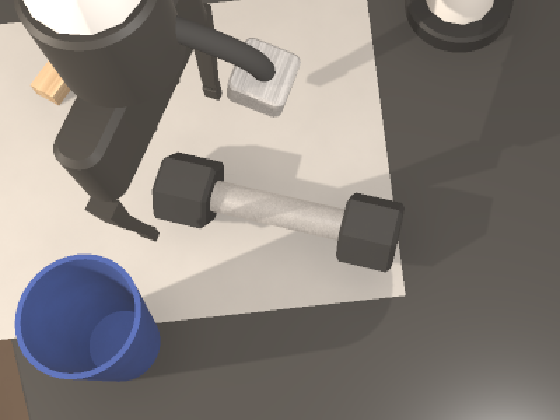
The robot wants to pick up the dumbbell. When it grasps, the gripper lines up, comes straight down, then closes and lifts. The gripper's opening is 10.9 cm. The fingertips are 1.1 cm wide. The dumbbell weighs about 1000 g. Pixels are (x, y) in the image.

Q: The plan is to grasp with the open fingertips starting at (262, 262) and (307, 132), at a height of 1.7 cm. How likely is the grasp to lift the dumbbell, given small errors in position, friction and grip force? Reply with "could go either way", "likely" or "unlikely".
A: likely
